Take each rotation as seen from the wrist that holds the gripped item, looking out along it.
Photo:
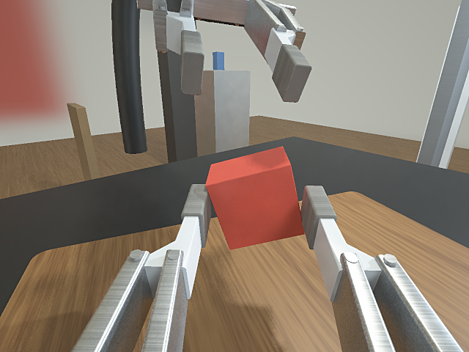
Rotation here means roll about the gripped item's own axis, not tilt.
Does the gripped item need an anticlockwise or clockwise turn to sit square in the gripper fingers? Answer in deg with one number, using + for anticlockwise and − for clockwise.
-16
